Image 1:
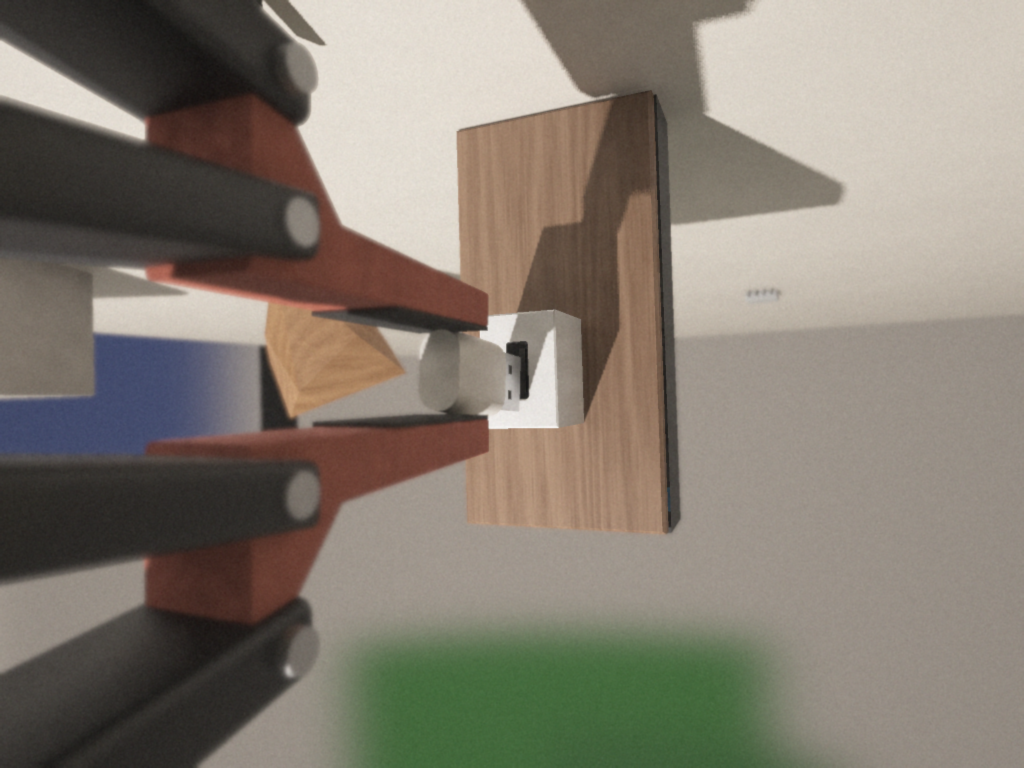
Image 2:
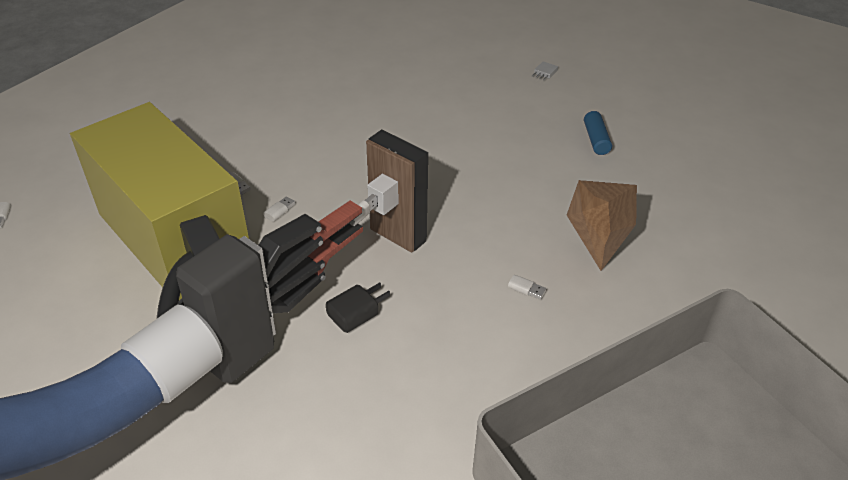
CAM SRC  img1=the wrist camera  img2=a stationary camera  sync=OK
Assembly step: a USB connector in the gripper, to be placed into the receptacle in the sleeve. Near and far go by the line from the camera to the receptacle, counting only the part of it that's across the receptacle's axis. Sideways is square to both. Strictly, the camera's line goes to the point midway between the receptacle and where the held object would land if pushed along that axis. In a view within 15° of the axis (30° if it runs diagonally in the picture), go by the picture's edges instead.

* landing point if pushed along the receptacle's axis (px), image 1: (513, 384)
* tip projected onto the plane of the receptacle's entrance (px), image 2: (376, 198)
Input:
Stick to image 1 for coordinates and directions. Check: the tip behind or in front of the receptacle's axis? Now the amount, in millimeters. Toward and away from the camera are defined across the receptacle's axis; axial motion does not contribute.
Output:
behind, 0.8 mm
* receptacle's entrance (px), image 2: (375, 200)
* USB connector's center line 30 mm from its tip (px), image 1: (443, 370)
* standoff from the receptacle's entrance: 1.5 mm
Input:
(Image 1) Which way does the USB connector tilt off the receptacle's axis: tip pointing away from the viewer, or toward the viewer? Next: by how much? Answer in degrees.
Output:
toward, 1 degree
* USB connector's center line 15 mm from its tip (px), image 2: (363, 208)
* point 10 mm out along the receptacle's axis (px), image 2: (367, 206)
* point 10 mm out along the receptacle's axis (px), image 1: (499, 368)
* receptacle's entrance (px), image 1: (517, 370)
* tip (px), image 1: (510, 384)
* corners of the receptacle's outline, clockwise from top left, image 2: (372, 193), (377, 196), (377, 207), (373, 204)
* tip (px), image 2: (375, 198)
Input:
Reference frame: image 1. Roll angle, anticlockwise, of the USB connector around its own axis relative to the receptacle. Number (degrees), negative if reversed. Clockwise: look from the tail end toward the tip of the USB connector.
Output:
-1
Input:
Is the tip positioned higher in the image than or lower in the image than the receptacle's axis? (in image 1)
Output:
lower
